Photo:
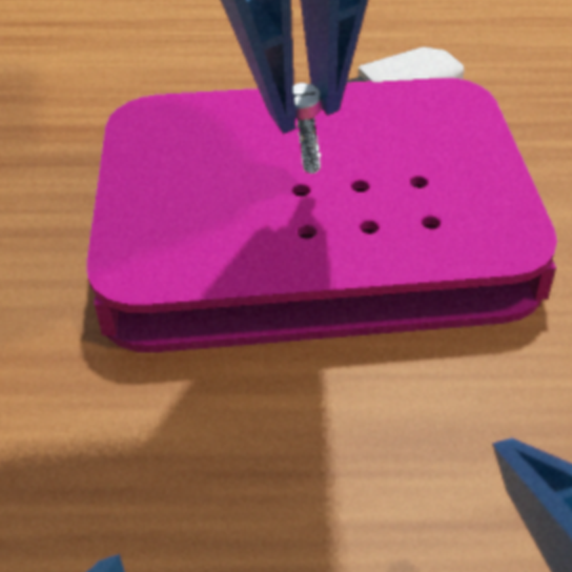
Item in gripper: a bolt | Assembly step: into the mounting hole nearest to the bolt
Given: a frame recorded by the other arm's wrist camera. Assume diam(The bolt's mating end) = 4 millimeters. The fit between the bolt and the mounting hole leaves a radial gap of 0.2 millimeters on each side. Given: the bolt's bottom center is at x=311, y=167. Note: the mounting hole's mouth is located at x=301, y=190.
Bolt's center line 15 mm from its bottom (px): x=306, y=119
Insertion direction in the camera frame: [0.01, 0.76, 0.65]
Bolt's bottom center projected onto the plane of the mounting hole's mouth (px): x=311, y=191
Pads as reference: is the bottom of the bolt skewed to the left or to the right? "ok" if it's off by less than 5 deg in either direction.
ok
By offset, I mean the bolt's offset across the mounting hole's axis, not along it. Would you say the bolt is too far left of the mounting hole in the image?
No
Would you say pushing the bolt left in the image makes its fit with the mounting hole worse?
No
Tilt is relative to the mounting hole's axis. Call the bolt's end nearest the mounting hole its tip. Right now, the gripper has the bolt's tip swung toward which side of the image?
Right
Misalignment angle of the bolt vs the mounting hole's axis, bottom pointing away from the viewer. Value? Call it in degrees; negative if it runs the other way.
6
